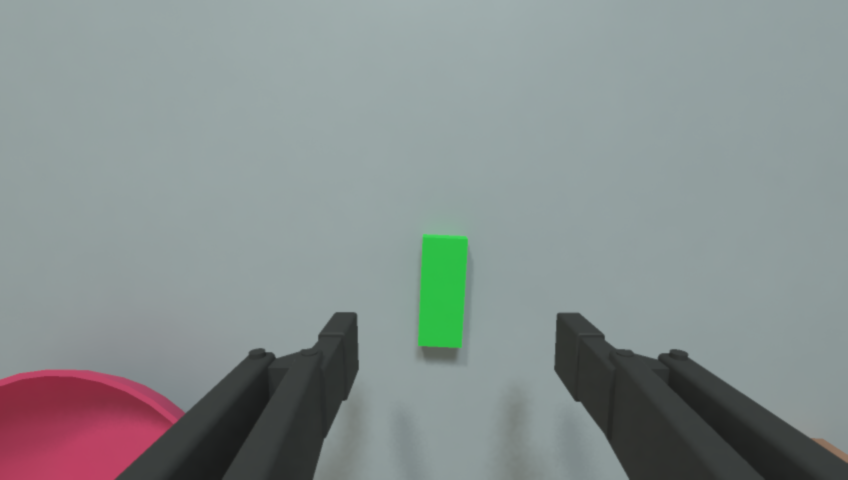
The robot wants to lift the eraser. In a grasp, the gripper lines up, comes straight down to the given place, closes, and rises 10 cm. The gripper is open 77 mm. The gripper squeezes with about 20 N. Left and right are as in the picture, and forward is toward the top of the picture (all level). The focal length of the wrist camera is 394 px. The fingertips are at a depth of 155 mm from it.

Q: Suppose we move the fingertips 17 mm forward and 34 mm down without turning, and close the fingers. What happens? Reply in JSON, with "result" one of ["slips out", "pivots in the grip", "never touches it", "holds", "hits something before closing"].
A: {"result": "never touches it"}
